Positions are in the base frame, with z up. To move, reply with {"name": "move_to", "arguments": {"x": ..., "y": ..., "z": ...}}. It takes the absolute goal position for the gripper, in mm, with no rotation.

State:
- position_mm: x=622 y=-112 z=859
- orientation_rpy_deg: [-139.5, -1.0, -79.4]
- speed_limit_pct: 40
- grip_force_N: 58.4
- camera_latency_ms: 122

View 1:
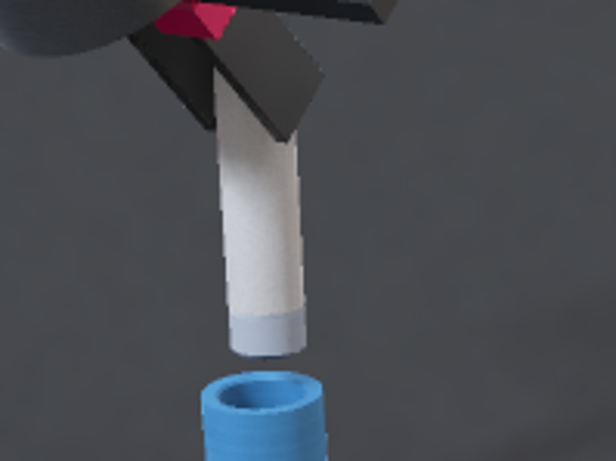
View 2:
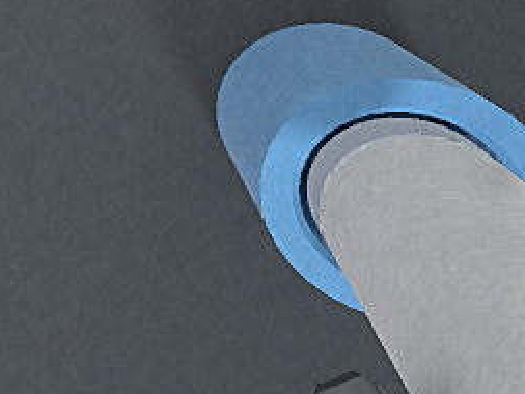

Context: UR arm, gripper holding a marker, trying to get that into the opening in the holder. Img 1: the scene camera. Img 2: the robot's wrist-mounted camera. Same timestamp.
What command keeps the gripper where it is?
{"name": "move_to", "arguments": {"x": 622, "y": -112, "z": 859}}
